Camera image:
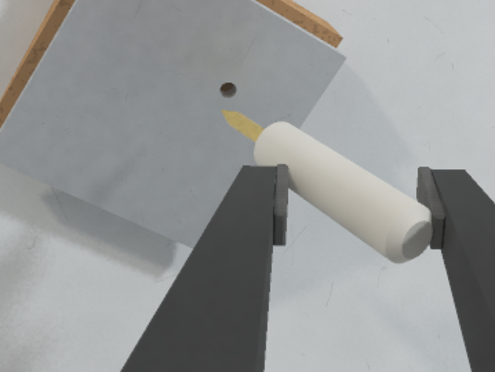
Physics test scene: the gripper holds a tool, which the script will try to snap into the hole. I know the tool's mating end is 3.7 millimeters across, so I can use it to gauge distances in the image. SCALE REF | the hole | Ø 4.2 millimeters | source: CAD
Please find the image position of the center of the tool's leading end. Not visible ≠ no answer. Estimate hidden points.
(222, 110)
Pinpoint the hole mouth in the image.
(228, 90)
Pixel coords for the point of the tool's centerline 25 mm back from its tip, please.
(283, 151)
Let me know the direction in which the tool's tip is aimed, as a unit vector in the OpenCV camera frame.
[-0.58, -0.32, 0.75]
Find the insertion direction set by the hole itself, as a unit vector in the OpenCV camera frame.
[-0.22, -0.35, 0.91]
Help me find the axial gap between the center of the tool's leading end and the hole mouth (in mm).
10 mm
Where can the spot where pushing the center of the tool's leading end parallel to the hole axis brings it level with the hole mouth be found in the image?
(216, 95)
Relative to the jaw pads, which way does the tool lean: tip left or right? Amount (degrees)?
left, 37°
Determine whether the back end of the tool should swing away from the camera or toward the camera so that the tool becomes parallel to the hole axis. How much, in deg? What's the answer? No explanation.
toward, 10°
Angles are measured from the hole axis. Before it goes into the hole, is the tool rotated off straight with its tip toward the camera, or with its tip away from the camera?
It's rotated with its tip toward the camera.
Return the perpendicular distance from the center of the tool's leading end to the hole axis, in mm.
3 mm
